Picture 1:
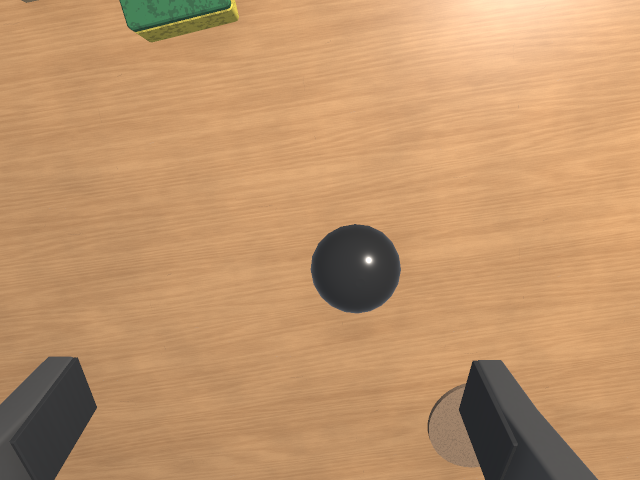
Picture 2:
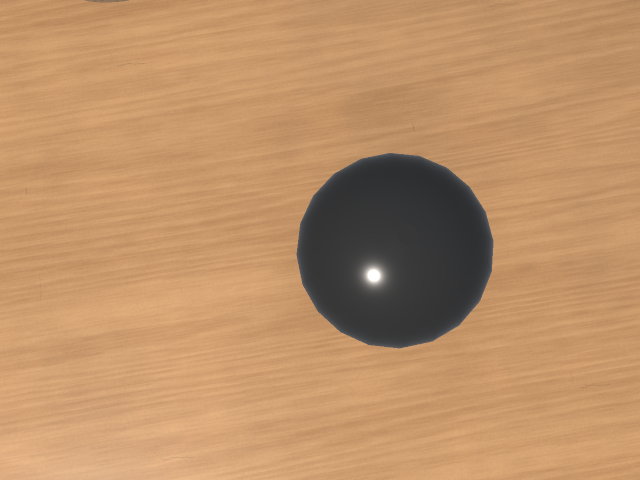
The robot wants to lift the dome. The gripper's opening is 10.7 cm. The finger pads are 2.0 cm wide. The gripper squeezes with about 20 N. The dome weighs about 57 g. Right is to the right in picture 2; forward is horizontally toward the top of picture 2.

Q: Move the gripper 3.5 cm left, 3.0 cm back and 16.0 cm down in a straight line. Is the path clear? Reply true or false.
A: true
